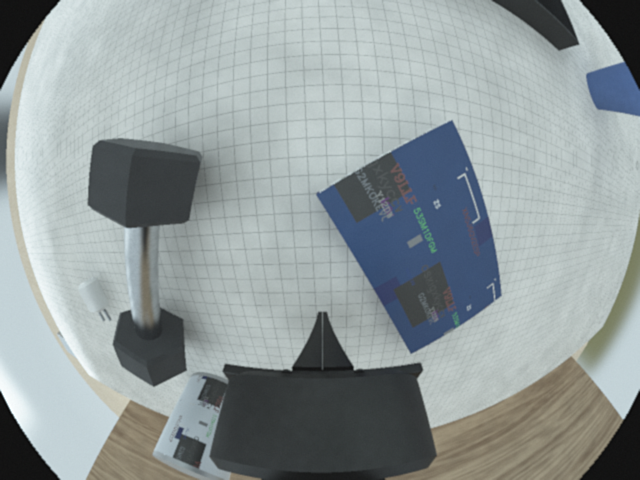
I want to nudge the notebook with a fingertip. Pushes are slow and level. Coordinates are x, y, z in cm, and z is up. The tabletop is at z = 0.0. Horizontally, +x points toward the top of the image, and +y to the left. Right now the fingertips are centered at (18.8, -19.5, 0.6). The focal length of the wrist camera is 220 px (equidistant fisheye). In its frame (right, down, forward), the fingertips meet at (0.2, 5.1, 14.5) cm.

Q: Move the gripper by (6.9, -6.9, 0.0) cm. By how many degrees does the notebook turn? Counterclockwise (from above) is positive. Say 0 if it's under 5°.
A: -31

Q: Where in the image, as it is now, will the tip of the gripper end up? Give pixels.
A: (434, 216)

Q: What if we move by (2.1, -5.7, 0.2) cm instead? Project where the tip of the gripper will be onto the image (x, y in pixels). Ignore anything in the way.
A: (407, 287)
